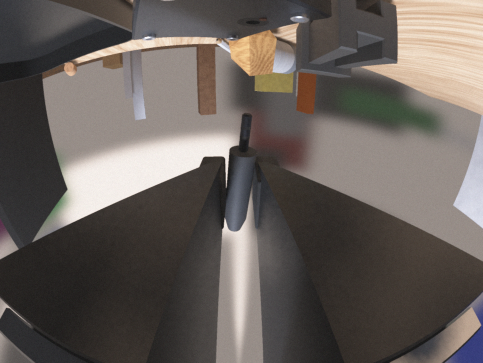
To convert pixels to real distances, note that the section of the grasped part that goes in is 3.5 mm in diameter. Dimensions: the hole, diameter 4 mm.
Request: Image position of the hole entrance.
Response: [252, 22]
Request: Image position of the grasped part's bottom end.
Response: [247, 113]
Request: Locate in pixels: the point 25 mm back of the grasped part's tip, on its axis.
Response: [240, 176]
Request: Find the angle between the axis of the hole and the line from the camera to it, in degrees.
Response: 72.9
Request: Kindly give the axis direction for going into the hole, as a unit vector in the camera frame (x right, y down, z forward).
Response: [0.00, -0.88, -0.47]
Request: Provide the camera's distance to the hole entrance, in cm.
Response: 6.2 cm
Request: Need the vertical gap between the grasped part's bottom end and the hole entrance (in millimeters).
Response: 28.8
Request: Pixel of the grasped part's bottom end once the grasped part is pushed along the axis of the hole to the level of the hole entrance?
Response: [247, 29]
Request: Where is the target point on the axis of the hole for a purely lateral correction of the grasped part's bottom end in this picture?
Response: [252, 118]
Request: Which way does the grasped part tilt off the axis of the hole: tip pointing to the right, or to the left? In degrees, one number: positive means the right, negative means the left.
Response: 5.6
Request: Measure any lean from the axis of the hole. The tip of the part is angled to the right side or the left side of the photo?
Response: It is angled to the right side.
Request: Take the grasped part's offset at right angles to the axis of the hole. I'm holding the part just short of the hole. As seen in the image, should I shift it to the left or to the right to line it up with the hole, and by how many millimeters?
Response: To the right, 1.5 mm
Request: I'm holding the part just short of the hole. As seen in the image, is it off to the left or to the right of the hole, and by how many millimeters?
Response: To the left, 1.5 mm
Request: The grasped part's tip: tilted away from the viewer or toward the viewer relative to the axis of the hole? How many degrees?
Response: 5.9 deg toward
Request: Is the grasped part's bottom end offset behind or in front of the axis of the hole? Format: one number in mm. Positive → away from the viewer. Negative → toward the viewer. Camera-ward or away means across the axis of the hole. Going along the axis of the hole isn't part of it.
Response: 8.2
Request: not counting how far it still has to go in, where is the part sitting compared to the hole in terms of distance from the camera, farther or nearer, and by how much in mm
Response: farther, 8.2 mm
